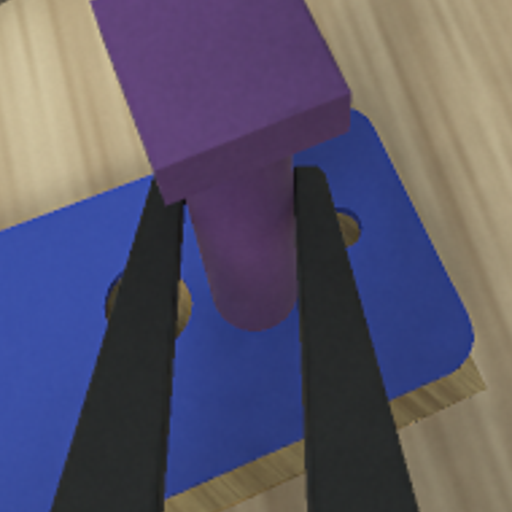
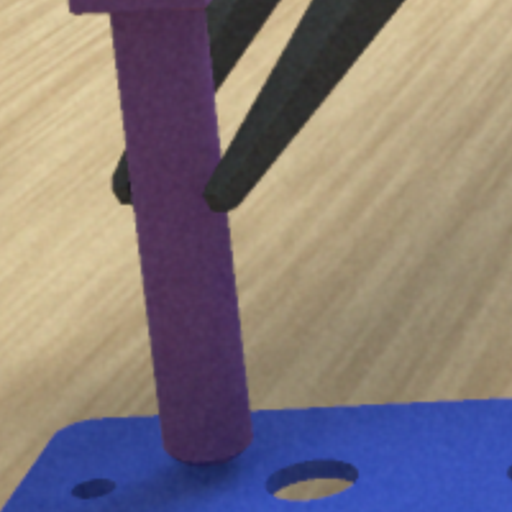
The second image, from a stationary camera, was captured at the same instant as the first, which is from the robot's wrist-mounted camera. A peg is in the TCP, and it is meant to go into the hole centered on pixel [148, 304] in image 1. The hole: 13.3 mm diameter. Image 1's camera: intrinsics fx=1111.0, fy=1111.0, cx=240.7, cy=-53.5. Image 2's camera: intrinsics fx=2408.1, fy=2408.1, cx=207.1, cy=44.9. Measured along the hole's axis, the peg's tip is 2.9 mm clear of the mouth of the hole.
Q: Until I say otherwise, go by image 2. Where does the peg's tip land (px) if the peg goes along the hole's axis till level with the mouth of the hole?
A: (212, 469)

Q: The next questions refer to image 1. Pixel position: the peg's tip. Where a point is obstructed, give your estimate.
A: (255, 289)

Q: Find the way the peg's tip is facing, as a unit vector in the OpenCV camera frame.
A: [0.06, 0.55, 0.83]

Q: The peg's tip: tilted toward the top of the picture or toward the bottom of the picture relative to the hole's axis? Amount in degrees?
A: 1 degree down

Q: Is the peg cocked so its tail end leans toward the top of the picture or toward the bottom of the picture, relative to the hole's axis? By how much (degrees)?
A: 1 degree up

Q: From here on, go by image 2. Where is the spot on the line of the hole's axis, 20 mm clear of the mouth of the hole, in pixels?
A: (291, 346)

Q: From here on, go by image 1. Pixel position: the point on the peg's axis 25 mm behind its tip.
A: (246, 234)

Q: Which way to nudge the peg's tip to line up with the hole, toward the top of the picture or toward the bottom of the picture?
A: down

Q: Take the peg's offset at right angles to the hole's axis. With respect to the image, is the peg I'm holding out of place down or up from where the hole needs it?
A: up

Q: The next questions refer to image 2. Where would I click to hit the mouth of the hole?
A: (311, 479)

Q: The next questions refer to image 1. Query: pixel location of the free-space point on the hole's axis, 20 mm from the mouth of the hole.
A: (138, 265)

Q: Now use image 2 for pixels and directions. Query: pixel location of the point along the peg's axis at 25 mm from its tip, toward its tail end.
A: (190, 289)

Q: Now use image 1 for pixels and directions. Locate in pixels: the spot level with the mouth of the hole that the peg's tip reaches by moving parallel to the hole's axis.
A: (255, 295)

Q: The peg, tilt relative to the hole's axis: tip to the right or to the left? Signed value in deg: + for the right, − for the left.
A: +4

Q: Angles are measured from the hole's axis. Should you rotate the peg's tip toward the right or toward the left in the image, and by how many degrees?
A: Toward the left, 4°

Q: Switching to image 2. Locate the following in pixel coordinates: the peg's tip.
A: (209, 451)

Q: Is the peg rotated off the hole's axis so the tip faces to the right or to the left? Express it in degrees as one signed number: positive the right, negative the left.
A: -2

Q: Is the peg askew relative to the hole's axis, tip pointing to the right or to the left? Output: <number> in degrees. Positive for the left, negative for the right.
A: +2
